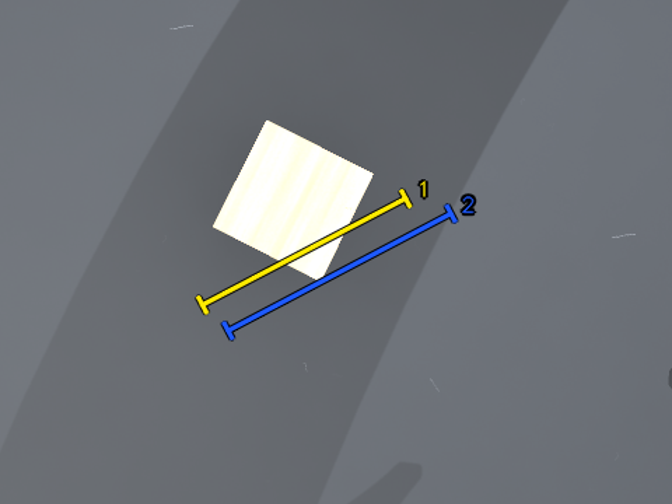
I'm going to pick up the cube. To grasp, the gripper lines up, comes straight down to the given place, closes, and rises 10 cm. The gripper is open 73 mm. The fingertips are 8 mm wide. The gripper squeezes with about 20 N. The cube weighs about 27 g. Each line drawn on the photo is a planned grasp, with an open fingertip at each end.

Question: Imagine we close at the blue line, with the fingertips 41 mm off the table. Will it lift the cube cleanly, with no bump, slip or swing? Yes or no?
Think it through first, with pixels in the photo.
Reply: Open fingertips: [228, 330] and [450, 213]
Way in: clear.
Between the pads: nothing. They close 5 mm short of it.
Answer: No
